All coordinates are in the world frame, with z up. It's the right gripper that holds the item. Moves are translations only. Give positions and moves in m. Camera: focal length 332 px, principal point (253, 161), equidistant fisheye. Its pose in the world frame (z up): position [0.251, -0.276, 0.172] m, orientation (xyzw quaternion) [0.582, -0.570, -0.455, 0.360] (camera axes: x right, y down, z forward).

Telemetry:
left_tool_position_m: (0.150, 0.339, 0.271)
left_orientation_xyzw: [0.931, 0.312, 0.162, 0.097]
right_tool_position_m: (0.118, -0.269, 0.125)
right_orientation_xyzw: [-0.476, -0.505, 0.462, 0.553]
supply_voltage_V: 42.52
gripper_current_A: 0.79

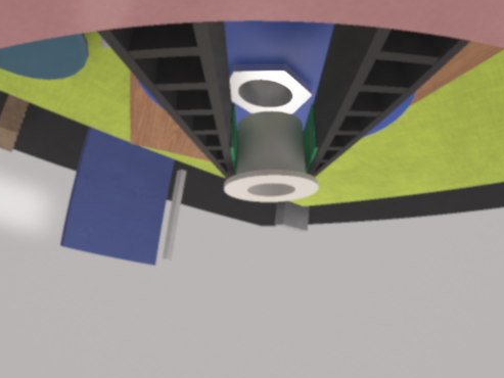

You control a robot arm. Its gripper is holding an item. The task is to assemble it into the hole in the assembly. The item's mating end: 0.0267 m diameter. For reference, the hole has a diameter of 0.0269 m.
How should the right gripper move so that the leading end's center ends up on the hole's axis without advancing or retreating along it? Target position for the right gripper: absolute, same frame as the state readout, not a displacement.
(0.104, -0.264, 0.125)
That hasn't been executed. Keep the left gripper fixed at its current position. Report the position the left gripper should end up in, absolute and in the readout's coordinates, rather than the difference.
(0.150, 0.339, 0.271)
